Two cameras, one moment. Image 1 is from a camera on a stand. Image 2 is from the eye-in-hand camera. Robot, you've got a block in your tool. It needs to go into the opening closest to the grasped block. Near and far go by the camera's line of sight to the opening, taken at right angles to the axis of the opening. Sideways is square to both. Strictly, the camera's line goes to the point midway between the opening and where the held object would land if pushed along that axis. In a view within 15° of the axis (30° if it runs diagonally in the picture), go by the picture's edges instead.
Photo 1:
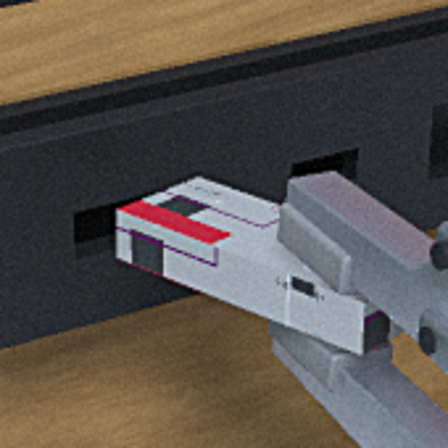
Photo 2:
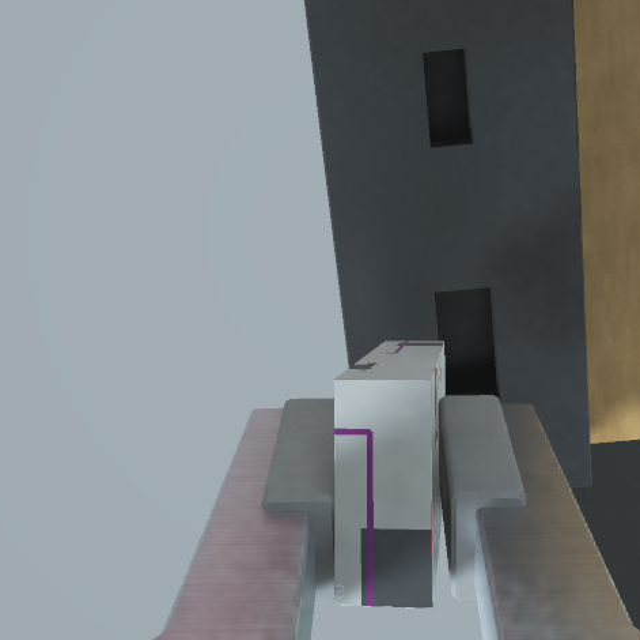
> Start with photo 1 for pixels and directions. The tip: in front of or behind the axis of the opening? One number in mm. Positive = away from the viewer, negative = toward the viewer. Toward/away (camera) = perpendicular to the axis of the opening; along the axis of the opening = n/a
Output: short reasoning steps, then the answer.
Photo 1: tip at [158, 217], opening at [126, 222]
Photo 2: tip at [415, 408], opening at [468, 348]
Let g be the gap along the axis, d the offset away from photo 1's camera, and s the offset downward in photo 1
s ≈ -5.1 mm
In photo 1 it looks 3.6 mm out along the axis: 0.61 g + 0.79 d + 0.01 s = 3.6
In photo 2 it looks 7.8 mm out along the axis: 0.41 g - 0.45 d + 0.79 s = 7.8
Solving: g = 18.4 mm, d = -9.6 mm
Answer: -9.6

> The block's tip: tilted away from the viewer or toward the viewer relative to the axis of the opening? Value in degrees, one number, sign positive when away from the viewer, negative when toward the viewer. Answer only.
-10

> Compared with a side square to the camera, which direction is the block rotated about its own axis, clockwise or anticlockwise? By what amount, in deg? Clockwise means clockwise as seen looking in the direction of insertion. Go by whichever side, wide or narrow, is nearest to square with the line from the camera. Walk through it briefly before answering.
Across its tip, its midline runs from [158, 193] to [158, 240]
Square to the camera, that would run from [167, 192] to [149, 241]
So it's rolled about 30° anticlockwise
Answer: anticlockwise, 30°

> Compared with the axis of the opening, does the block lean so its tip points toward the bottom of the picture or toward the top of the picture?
down

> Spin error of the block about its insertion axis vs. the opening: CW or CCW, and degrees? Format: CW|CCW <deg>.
CW 4

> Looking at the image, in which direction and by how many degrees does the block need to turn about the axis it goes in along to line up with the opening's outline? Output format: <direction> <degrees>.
counterclockwise 4
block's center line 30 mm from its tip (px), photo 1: [278, 261]
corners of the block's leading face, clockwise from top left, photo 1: [117, 209], [198, 177], [198, 224], [117, 258]
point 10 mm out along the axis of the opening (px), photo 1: [148, 244]
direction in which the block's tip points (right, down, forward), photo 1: [-0.75, -0.32, 0.58]
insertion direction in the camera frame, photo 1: [-0.48, -0.49, 0.73]
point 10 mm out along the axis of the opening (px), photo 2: [473, 371]
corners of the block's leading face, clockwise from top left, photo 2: [385, 340], [444, 340], [445, 477], [386, 476]
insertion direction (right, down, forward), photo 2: [0.01, -0.28, 0.96]
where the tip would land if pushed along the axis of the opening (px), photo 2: [412, 362]
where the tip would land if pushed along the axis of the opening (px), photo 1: [117, 177]

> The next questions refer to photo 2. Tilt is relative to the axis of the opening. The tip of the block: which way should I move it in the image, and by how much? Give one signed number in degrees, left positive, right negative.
2°

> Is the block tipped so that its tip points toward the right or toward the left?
Its tip points toward the right.

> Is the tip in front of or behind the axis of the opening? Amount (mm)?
behind, 1.1 mm

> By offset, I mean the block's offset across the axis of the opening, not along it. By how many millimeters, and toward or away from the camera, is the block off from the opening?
1.1 mm away from the camera.

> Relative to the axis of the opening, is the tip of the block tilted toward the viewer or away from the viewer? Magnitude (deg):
away, 20°

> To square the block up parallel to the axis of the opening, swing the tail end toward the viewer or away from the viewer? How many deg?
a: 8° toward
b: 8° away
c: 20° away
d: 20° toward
c
